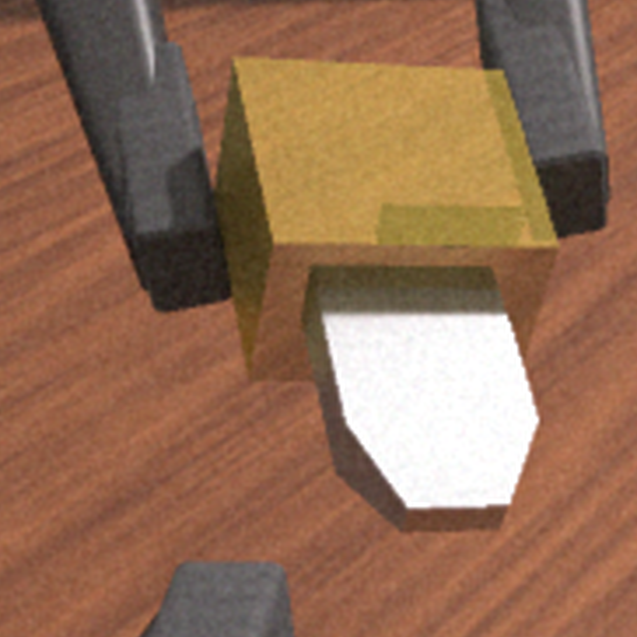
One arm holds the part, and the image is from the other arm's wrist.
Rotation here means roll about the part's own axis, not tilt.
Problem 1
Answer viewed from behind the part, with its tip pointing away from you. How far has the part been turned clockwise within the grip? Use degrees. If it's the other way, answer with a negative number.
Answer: -17

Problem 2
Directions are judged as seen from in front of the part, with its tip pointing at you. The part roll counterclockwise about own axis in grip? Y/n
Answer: No

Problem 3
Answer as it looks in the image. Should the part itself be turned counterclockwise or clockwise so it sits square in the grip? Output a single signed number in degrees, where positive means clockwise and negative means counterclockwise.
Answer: -17

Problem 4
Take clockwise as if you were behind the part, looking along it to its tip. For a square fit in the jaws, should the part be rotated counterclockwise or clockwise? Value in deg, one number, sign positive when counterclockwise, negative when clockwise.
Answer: -17
